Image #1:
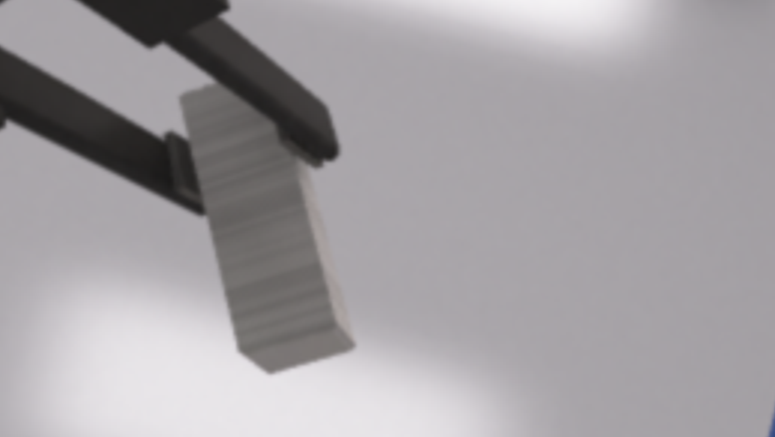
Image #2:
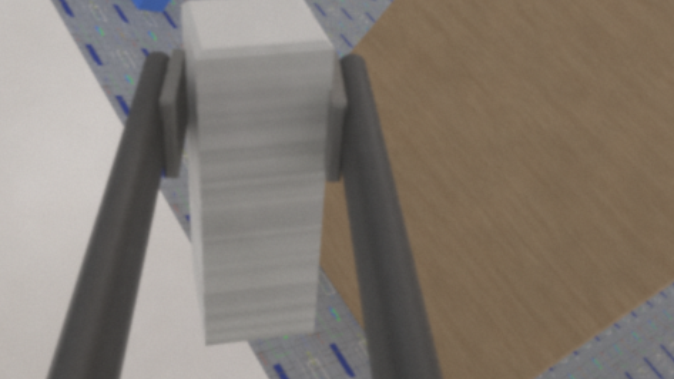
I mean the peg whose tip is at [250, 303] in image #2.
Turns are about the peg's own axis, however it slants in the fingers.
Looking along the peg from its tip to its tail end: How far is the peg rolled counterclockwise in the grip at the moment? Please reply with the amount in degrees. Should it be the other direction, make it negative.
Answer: -12
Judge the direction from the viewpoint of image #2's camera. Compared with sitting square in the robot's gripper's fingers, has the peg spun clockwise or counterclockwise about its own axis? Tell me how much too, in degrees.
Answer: Counterclockwise, 12°
